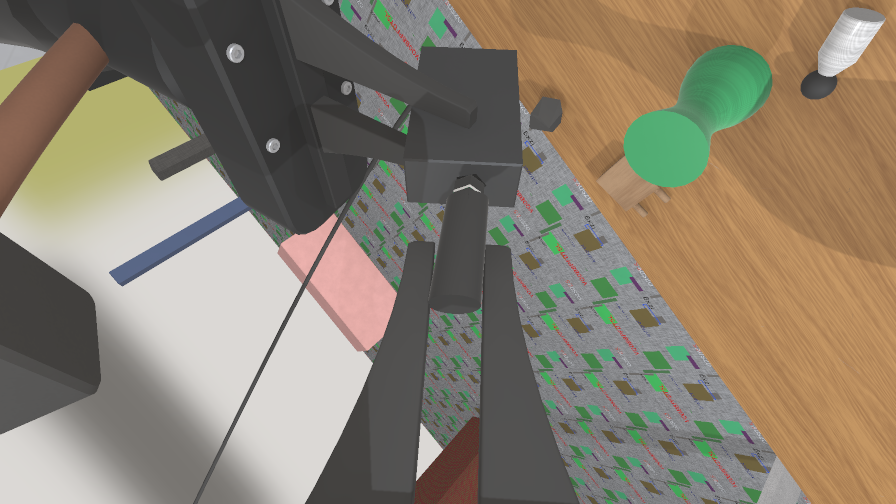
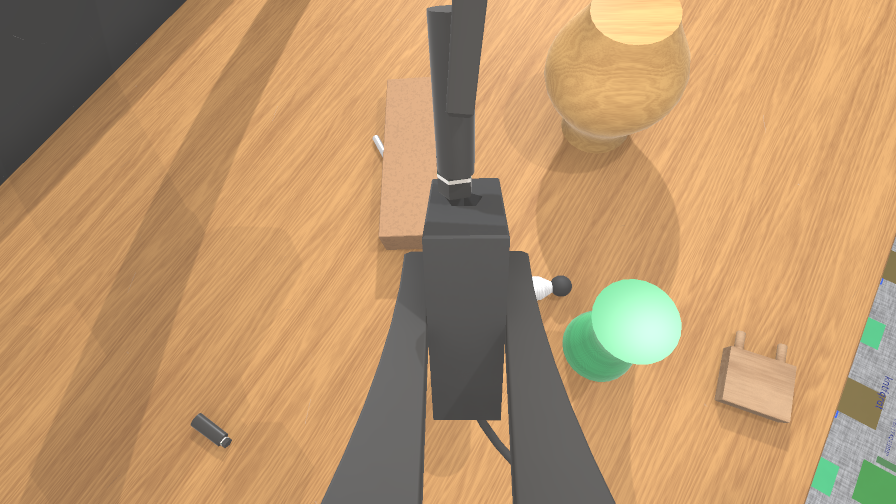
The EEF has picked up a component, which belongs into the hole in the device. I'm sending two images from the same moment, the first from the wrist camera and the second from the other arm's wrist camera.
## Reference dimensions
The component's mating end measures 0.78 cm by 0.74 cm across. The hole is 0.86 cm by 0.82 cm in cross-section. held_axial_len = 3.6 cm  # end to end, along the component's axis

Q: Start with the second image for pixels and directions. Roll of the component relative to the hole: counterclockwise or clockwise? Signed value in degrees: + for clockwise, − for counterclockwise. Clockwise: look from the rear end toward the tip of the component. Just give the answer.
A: -15
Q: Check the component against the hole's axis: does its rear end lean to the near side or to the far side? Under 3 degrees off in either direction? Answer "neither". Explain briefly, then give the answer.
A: Tip at [456, 192]
30 mm back along its center line: [451, 46]
If it were straight, that would be at [453, 44]
The difference has a component of 1.1 px to the near side
At about 0.59 px/mm, that's 1.1 / 0.59 = 1.9 mm
Its rear end leans asin(1.9 / 30) = 4° that way, so its tip points to the far side
=> near side
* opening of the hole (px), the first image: [469, 184]
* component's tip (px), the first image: [469, 185]
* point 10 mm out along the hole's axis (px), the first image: [468, 213]
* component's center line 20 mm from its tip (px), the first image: [461, 245]
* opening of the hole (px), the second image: [463, 199]
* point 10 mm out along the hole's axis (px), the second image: [463, 155]
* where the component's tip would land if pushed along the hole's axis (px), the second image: [456, 199]
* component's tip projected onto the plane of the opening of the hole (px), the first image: [469, 180]
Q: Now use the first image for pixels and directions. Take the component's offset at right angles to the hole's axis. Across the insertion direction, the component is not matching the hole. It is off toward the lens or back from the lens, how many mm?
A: Toward the lens, 1.6 mm.
